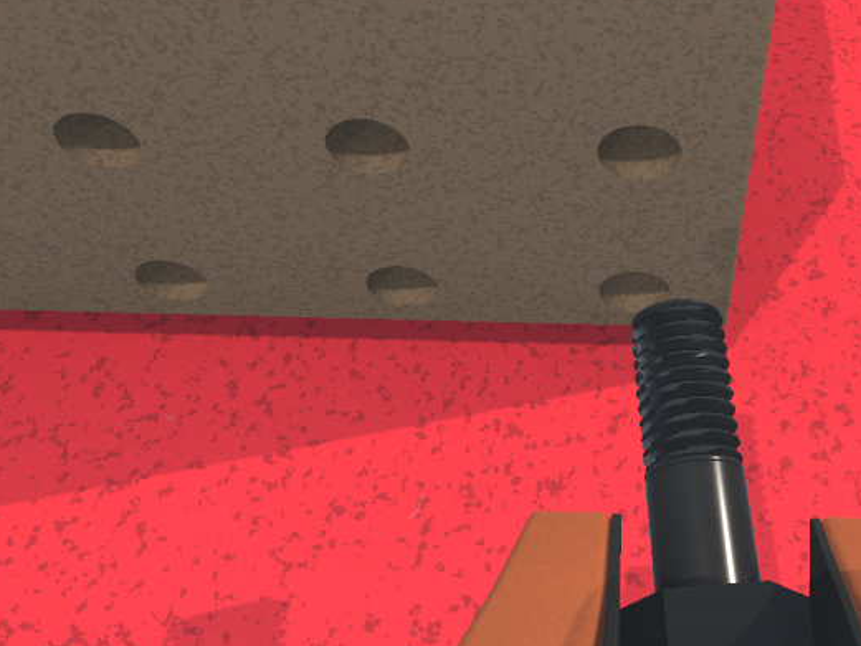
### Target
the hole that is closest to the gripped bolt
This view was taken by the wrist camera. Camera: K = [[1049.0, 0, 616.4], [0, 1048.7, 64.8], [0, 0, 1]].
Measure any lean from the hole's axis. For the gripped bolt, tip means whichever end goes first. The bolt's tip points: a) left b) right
a
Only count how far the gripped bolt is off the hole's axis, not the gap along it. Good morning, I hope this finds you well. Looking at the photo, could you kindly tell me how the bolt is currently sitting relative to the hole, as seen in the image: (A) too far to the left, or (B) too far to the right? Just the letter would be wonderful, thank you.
B
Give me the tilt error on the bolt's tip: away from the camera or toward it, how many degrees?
Toward the camera, 6.3°
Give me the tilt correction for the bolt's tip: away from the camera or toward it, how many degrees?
Away from the camera, 6.3°
